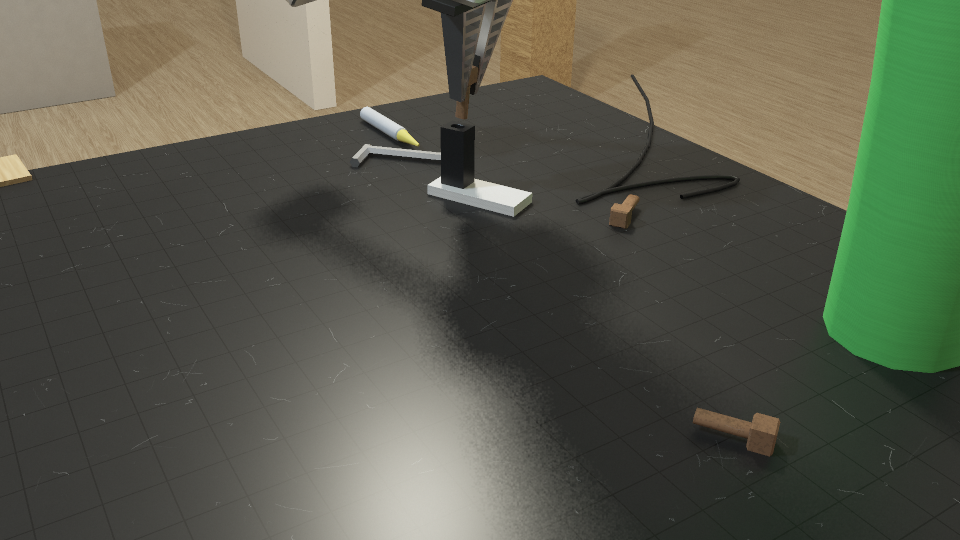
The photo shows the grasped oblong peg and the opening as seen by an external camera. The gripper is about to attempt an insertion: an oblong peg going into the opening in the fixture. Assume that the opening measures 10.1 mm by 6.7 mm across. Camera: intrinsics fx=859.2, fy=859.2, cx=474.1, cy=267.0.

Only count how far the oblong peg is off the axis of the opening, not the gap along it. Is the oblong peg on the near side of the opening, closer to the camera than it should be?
No

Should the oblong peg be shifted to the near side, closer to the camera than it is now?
Yes

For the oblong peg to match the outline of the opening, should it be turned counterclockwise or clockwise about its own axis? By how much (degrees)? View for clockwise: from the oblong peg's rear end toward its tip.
Can't tell exactly from this view: probably between 22° clockwise and 15° counterclockwise. I'd look again from closer, or from another side.

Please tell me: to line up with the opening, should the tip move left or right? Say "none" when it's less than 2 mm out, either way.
Left

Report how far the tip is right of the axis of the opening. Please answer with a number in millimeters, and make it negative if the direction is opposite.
+2.5

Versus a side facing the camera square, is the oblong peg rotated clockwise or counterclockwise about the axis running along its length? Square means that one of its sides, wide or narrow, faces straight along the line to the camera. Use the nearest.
Clockwise
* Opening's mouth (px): (457, 126)
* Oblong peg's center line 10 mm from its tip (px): (462, 103)
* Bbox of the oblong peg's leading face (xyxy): [455, 114, 467, 119]
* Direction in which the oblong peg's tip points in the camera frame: [-0.09, 0.84, 0.53]
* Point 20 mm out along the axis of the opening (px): (457, 98)
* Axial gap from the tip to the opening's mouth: 5.4 mm
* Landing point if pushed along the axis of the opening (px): (461, 124)
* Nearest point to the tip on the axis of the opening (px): (457, 118)
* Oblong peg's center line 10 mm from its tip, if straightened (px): (461, 103)
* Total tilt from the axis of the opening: 5°
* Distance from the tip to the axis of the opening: 4.4 mm
